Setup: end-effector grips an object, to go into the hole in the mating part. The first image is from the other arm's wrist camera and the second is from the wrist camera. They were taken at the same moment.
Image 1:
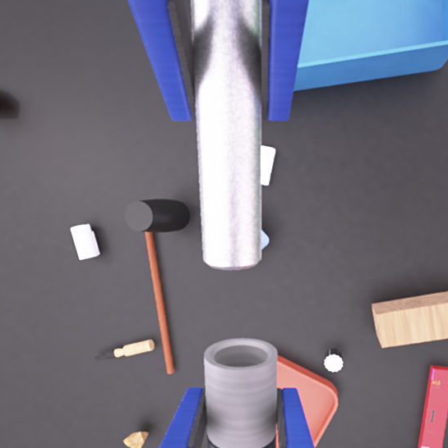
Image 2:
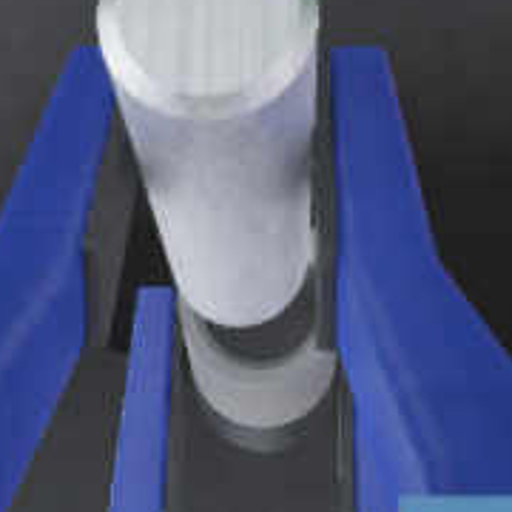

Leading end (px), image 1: (232, 262)
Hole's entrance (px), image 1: (241, 352)
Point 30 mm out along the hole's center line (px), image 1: (239, 256)
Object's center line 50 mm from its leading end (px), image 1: (227, 60)
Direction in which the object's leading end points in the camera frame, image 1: [0.00, 0.95, 0.32]
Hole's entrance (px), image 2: (260, 293)
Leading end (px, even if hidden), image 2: (240, 254)
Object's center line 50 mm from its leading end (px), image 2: (222, 118)
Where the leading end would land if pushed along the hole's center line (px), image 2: (246, 322)
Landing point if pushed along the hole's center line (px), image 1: (234, 358)
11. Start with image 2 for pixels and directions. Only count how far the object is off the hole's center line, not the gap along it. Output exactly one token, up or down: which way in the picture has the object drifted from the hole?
down
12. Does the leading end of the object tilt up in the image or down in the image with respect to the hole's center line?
Up
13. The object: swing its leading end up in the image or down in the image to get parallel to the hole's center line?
Down
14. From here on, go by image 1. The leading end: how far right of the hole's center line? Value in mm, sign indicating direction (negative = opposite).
-2.0
